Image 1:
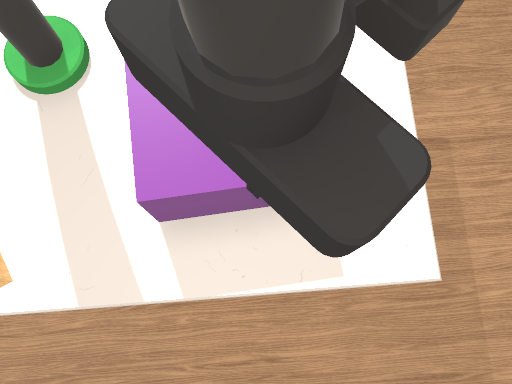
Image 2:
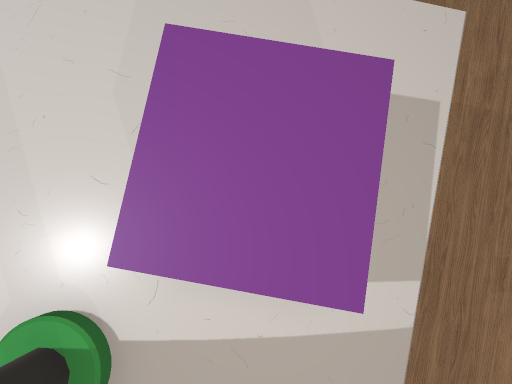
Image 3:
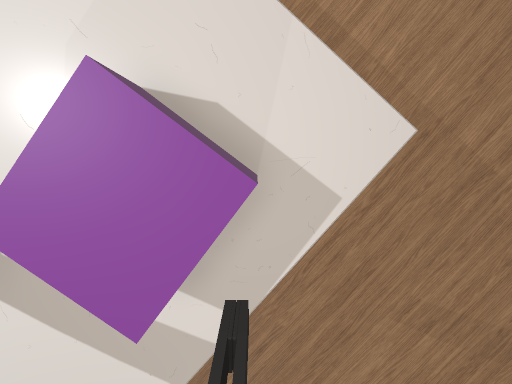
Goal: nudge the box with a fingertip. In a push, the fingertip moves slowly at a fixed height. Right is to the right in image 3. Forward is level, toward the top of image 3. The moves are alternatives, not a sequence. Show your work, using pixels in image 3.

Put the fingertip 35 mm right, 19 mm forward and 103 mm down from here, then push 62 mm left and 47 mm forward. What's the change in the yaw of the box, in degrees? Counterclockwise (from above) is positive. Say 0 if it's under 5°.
Center of mass: (138, 197)
Path: (290, 222) to (209, 162)
Looking along the push, its line passes 64 mm right of the center of mass.
Pushing on the right turns it counterclockwise.
Answer: 18

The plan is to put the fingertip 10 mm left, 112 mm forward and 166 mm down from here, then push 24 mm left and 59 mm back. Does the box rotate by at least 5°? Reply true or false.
Center of mass: (138, 197)
Path: (235, 111) to (211, 174)
Looking along the push, its line passes 46 mm left of the center of mass.
Pushing on the left turns it clockwise.
Answer: true
